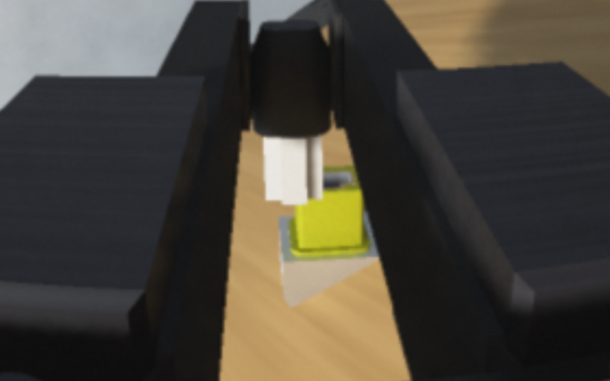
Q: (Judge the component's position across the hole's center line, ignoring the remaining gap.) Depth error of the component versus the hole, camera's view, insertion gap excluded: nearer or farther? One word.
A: nearer
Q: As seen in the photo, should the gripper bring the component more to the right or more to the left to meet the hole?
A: It should bring it more to the right.
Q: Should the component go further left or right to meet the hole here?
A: right
